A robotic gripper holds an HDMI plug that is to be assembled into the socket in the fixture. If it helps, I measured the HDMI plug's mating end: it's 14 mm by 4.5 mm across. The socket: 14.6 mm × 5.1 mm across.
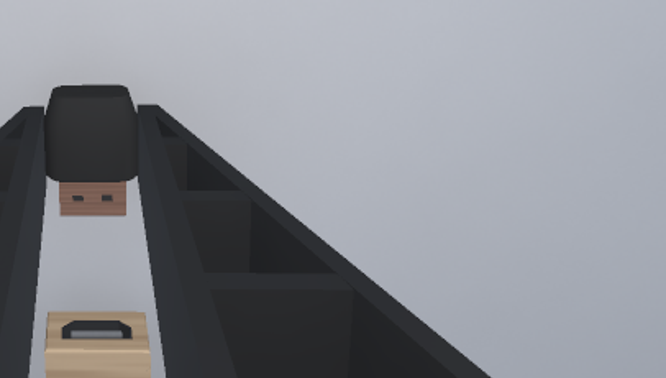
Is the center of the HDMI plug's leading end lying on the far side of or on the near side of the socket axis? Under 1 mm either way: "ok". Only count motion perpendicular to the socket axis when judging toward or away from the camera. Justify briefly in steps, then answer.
Tip at (92, 211), socket at (96, 330)
Gap along the axis ≈ 29.3 mm
Pushed straight in, it lands at (96, 330)
Its miss has a component of 0.0 px to the near side
Scale that way ≈ 3.06 px/mm
Offset = 0.0 / 3.06 = 0.0 mm
Answer: ok
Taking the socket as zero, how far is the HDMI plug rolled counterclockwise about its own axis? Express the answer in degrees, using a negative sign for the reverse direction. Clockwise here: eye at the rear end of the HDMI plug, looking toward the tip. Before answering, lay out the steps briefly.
Across its tip, its midline runs from (60, 211) to (125, 210)
Matched to the socket, that would run from (60, 211) to (125, 210)
So it's rolled about 0°
Answer: 0
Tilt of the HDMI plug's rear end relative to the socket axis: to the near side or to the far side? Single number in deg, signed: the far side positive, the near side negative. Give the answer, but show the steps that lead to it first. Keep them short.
If it were straight, the HDMI plug would be seen about 60° from end-on
It's seen about 61° from end-on
Its rear end leans 61 - 60 = 1° to the far side, so its tip points to the near side
Answer: 1
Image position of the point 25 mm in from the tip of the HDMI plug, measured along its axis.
(90, 100)
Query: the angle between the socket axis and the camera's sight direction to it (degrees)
52 deg
